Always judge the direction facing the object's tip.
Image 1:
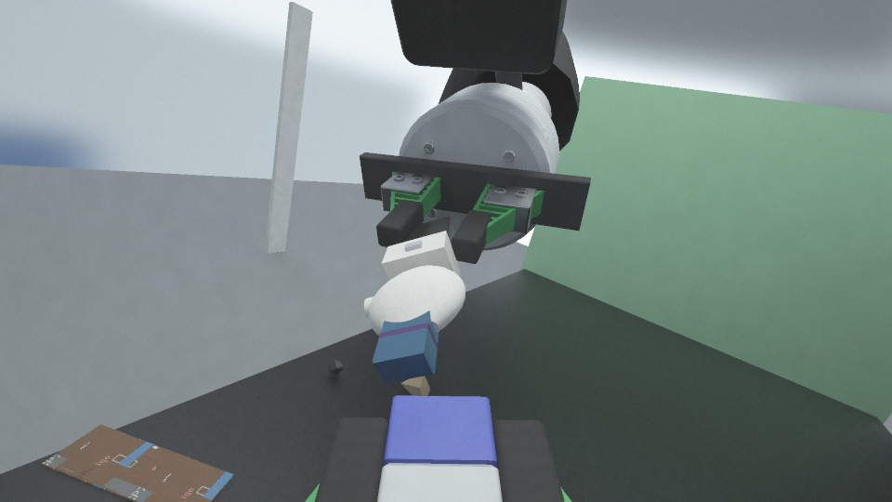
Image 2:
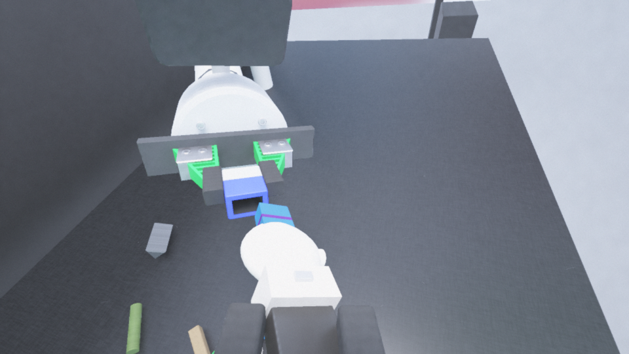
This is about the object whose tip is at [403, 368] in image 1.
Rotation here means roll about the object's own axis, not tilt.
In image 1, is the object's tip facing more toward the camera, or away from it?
toward

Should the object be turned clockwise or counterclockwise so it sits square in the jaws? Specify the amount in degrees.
clockwise, 19°

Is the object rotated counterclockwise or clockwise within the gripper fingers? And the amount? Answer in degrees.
counterclockwise, 19°
